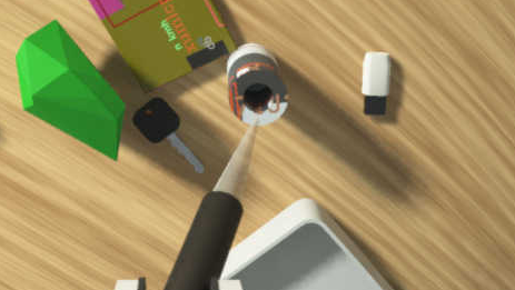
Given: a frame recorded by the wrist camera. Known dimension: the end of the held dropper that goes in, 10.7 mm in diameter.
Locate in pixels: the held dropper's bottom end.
[256, 119]
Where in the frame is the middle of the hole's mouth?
[258, 98]
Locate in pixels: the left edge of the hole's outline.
[243, 100]
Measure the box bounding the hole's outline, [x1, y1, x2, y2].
[242, 83, 273, 112]
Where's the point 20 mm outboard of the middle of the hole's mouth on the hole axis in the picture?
[261, 112]
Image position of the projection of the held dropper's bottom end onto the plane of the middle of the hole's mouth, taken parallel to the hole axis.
[252, 98]
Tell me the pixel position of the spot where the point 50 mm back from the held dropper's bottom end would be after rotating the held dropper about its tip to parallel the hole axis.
[265, 171]
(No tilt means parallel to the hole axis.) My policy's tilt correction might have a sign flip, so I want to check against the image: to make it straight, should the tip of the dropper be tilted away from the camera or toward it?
The tip should be tilted away from the camera.
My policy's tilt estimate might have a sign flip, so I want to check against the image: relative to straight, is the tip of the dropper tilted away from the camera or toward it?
The tip is tilted toward the camera.
